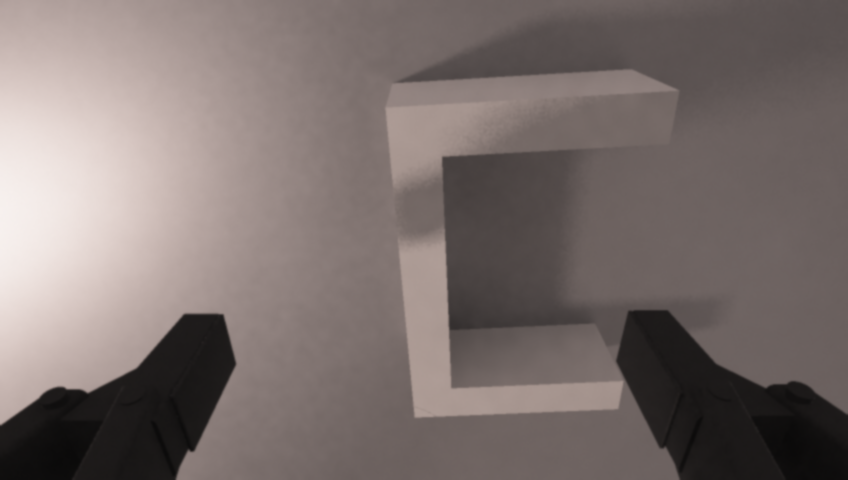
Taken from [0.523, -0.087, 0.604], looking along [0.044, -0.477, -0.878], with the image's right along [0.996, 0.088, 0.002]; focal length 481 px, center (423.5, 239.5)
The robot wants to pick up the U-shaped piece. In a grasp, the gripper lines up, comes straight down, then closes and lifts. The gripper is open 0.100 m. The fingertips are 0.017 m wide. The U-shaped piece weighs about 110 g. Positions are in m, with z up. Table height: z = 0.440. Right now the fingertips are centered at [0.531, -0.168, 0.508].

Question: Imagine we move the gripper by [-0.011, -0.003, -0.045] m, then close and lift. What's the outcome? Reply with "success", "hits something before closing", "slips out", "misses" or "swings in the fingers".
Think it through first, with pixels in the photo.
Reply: Open fingertips: [246, 257] and [539, 255]
Their height above the table: 0.022 m
Way in: clear.
The fingers overlap it by 0.011 m from their tips.
Width at the pads: 0.014 m
Once gripped, the pads press on it head-on.
Weight: about 110 g
Center of mass: [481, 259], 0.021 m horizontally from the middle of where it's gripped
The pads can hold that.
Answer: success

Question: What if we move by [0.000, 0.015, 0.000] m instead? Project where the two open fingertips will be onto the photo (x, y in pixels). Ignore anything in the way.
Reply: [224, 292] and [638, 289]

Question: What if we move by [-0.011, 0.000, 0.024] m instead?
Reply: [137, 409] and [609, 405]

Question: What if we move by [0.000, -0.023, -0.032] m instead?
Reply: [270, 329] and [567, 326]

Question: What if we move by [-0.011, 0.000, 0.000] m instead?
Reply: [188, 336] and [580, 333]

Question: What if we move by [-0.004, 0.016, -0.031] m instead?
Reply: [249, 225] and [587, 223]

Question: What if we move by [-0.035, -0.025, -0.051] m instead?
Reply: [189, 294] and [459, 291]

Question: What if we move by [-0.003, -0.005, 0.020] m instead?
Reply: [187, 416] and [633, 412]
